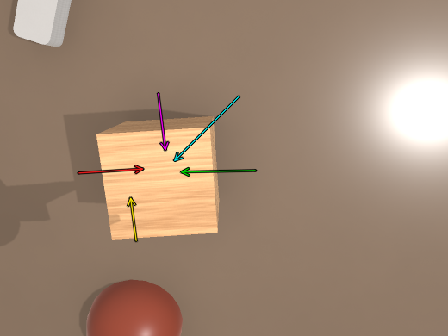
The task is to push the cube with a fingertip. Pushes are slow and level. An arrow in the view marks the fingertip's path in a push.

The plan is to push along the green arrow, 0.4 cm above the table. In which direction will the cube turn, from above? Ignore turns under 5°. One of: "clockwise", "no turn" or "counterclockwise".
clockwise
